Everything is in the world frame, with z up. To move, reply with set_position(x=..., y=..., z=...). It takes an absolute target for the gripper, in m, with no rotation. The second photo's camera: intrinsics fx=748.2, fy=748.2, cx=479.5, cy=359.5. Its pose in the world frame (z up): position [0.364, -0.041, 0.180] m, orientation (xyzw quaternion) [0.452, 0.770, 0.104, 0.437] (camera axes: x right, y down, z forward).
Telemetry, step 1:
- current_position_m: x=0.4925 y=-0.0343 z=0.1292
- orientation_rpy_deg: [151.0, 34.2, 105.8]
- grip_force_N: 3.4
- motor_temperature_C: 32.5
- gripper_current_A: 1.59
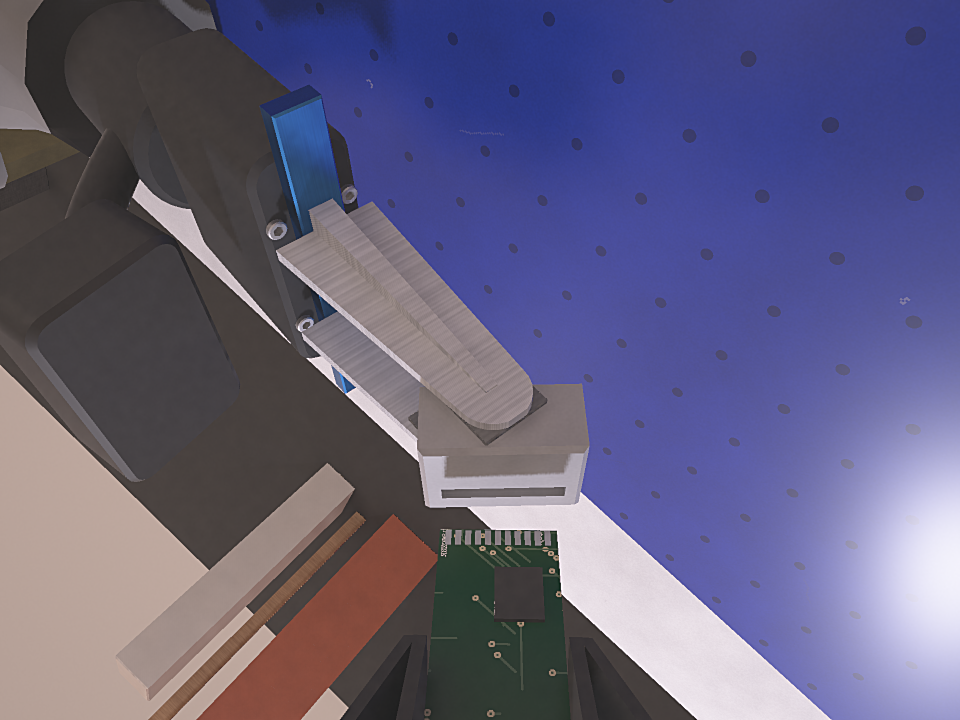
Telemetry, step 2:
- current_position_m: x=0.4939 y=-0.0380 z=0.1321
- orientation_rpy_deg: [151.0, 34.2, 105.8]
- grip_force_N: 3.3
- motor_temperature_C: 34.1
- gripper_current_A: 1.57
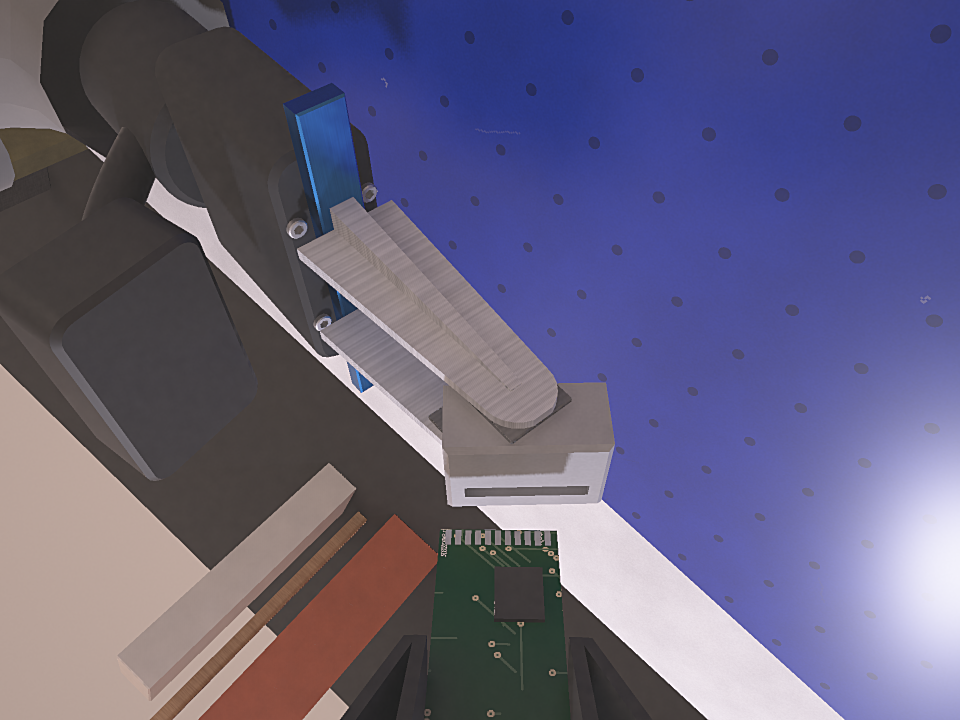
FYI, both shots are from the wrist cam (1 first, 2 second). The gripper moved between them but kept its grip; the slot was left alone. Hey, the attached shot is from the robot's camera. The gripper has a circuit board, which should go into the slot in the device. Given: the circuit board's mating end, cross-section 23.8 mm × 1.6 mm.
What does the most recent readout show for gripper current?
1.57 A
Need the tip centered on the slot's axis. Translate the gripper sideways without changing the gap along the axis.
set_position(x=0.4918, y=-0.0333, z=0.1285)
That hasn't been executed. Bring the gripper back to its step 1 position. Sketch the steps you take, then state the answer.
Now at x=0.4939 y=-0.0380 z=0.1321
Move by x=-0.0014 y=0.0037 z=-0.0029
x: 0.4939 - 0.0014 = 0.4925
y: -0.0380 + 0.0037 = -0.0343
z: 0.1321 - 0.0029 = 0.1292
Answer: set_position(x=0.4925, y=-0.0343, z=0.1292)
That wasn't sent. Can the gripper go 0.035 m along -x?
set_position(x=0.4589, y=-0.0380, z=0.1321)
